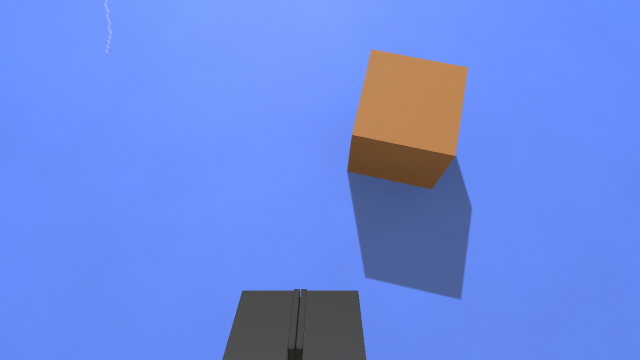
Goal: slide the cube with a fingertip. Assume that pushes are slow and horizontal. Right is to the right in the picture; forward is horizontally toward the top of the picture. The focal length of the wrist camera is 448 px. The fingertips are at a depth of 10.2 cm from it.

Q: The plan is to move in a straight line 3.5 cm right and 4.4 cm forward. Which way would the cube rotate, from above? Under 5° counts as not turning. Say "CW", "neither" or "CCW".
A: CCW
